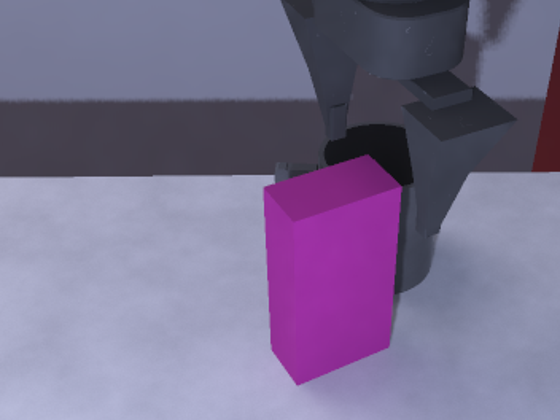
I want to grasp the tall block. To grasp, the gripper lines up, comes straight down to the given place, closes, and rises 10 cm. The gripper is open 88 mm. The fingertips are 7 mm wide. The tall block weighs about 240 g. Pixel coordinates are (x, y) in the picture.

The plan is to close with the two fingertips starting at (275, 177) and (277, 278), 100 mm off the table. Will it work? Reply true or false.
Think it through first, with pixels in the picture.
Way in: clear.
The fingers overlap it by 22 mm from their tips.
They meet a corner or a slope.
That's too steep for friction to hold.
Answer: false
